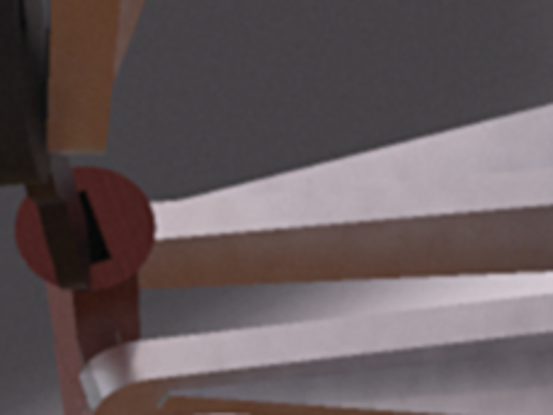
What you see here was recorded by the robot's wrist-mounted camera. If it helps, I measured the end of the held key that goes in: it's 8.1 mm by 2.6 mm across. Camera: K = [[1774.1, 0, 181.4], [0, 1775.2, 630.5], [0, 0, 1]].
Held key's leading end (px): [77, 274]
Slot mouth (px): [85, 228]
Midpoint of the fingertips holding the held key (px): [9, 126]
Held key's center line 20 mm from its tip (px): [46, 175]
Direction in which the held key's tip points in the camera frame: [0.08, 0.24, 0.97]
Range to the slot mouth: 18.1 cm
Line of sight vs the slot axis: 31°
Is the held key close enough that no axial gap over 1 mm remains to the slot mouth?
Yes
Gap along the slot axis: 0.3 mm
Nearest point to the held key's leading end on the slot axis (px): [85, 226]
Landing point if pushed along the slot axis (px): [77, 275]
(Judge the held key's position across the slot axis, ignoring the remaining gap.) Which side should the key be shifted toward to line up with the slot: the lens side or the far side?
the far side
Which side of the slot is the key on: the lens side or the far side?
the lens side
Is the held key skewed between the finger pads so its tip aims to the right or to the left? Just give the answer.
Right
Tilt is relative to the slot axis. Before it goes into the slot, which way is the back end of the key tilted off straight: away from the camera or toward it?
The back end is tilted 3° toward the camera.
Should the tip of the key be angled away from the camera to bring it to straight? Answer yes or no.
no
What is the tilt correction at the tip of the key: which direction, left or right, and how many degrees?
Left, 5°
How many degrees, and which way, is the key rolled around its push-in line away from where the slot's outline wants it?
17° clockwise.
